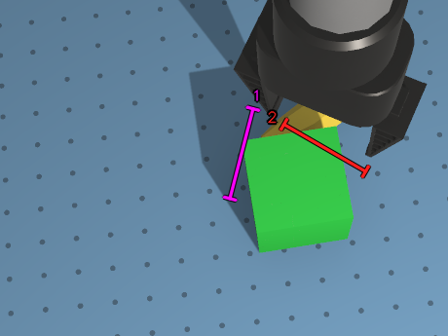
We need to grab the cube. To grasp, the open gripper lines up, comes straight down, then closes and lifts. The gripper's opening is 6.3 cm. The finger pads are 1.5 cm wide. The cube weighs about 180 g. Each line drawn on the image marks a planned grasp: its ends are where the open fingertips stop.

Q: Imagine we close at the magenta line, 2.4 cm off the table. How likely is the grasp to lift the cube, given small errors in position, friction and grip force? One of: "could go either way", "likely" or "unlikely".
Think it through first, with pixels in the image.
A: Open fingertips: (229, 198) and (253, 108)
Way in: clear.
The fingers overlap it by 3.5 cm from their tips.
They meet a corner or a slope.
That's too steep for friction to hold.
Answer: unlikely
